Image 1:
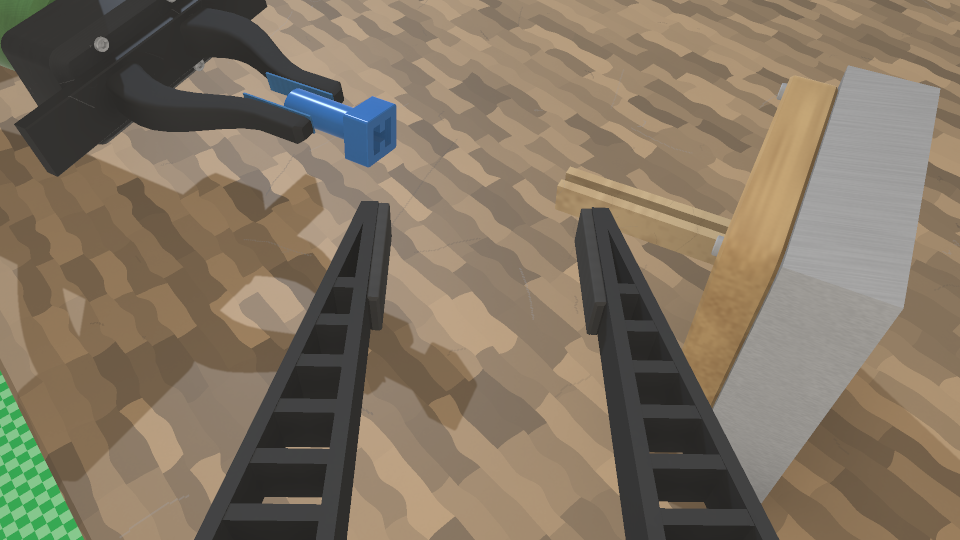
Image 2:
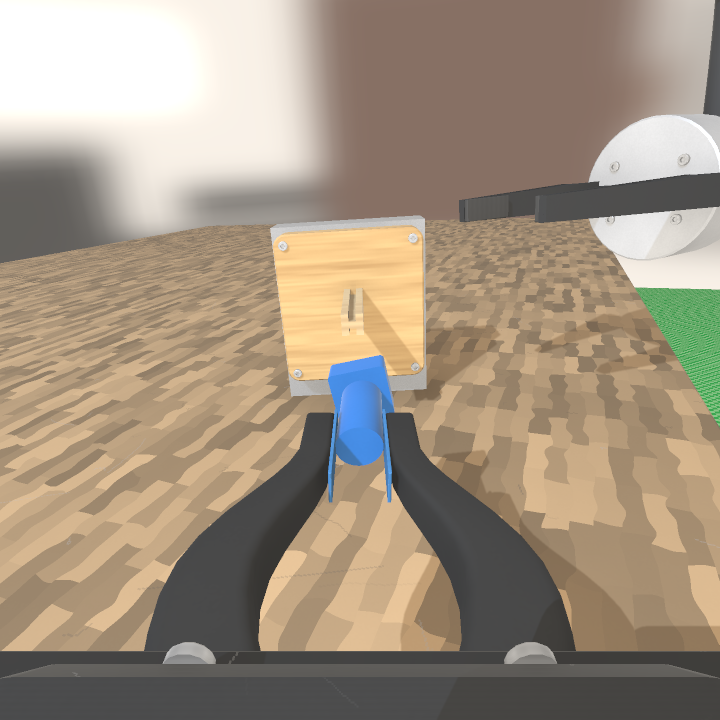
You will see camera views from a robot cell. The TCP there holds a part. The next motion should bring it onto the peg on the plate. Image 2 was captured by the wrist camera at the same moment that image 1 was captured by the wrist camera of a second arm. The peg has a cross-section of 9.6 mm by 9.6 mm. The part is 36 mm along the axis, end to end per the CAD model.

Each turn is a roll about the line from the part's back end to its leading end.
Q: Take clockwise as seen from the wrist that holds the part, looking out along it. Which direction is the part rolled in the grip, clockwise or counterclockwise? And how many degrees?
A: Counterclockwise, 13 degrees
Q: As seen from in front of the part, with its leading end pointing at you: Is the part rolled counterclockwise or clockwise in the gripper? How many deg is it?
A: Clockwise, 13 degrees
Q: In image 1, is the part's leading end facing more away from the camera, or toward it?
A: Toward
